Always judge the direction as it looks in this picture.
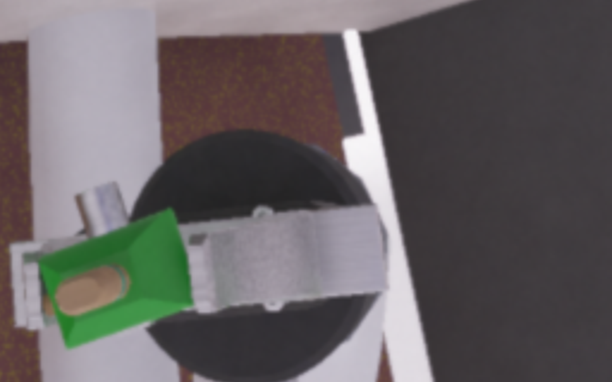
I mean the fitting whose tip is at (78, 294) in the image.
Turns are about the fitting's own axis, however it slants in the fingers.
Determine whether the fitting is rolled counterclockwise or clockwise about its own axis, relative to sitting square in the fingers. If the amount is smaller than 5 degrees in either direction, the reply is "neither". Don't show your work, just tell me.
counterclockwise
